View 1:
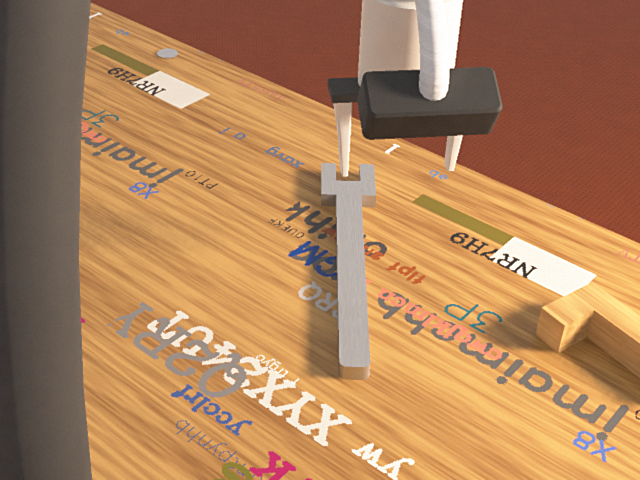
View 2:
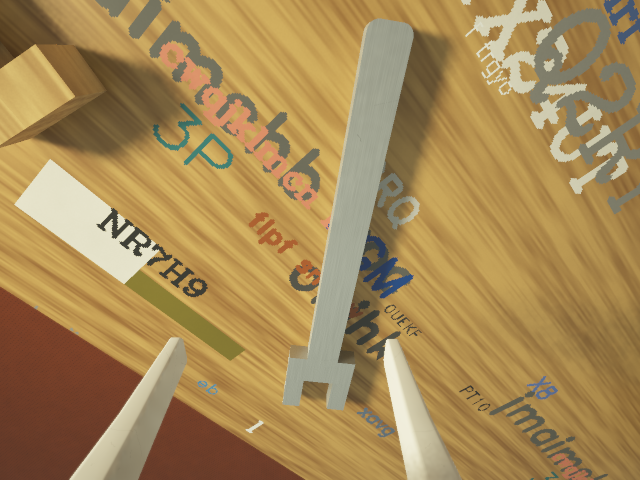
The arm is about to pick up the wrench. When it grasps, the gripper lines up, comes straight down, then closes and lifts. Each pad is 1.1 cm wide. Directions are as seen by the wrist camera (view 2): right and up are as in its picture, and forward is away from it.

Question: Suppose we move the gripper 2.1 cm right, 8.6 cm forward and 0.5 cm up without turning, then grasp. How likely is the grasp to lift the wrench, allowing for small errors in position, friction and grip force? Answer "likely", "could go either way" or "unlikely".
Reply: likely
